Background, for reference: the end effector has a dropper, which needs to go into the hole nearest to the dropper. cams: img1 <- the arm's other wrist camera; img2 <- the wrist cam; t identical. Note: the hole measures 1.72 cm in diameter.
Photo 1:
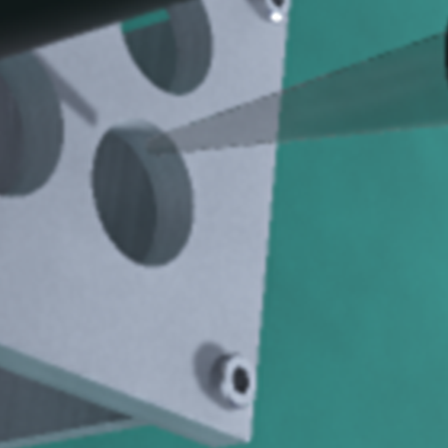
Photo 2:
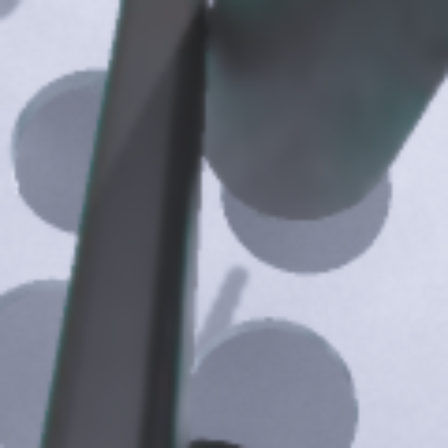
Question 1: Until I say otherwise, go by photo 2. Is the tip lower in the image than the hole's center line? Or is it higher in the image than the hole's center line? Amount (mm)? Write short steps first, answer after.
Tip at (266, 208), hole at (305, 188)
Gap along the axis ≈ 3.4 mm
Pushed straight in, it lands at (266, 216)
Its miss has a component of 27.8 px down in the image
Scale that way ≈ 9.89 px/mm
Offset = 27.8 / 9.89 = 2.8 mm
=> Lower, 2.8 mm

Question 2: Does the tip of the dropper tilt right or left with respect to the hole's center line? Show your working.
Tip at (266, 208)
50 mm back along its center line: (302, 106)
If it were straight, that would be at (261, 60)
The difference has a component of 40.0 px right
At about 12.83 px/mm, that's 40.0 / 12.83 = 3.1 mm
Its back end leans asin(3.1 / 50) = 4° that way, so its tip points left
=> Left

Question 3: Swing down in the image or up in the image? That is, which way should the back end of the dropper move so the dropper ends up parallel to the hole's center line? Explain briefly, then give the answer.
Tip at (266, 208)
50 mm back along its center line: (302, 106)
If it were straight, that would be at (261, 60)
The difference has a component of 45.9 px down in the image
At about 12.44 px/mm, that's 45.9 / 12.44 = 3.7 mm
Its back end leans asin(3.7 / 50) = 4° that way, so its tip points up in the image
=> Up

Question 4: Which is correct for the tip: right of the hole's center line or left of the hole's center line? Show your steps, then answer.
Tip at (266, 208), hole at (305, 188)
Gap along the axis ≈ 3.4 mm
Pushed straight in, it lands at (266, 216)
Its miss has a component of 39.8 px left
Scale that way ≈ 9.97 px/mm
Offset = 39.8 / 9.97 = 4.0 mm
=> Left

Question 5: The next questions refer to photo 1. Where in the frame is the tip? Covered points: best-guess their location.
(151, 146)

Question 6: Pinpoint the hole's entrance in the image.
(145, 192)

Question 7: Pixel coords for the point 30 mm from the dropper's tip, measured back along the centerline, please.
(364, 98)

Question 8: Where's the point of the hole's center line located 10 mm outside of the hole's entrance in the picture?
(215, 174)

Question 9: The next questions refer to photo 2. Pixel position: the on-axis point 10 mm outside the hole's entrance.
(306, 163)

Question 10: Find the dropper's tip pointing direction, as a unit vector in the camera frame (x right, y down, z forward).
[-0.03, 0.35, 0.94]

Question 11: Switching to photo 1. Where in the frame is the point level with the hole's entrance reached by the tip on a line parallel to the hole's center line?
(128, 153)

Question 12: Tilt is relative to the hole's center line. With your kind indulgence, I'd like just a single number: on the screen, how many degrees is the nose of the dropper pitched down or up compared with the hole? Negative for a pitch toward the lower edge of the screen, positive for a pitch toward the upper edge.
+2°

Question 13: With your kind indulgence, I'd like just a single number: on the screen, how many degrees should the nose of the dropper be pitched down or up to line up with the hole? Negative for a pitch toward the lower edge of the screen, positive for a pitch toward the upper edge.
-2°
